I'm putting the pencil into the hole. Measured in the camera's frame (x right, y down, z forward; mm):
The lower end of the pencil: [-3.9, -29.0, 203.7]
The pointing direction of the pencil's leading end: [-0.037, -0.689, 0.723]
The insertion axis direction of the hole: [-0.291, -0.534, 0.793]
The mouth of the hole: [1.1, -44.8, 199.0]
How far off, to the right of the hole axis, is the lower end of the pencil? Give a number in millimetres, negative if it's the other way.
-6.2

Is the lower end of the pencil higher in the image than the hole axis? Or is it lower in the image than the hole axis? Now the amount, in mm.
lower, 15.7 mm

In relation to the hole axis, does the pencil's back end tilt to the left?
yes

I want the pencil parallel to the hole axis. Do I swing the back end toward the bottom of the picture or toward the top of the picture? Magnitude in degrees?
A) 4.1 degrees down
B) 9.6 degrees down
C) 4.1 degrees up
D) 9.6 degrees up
D
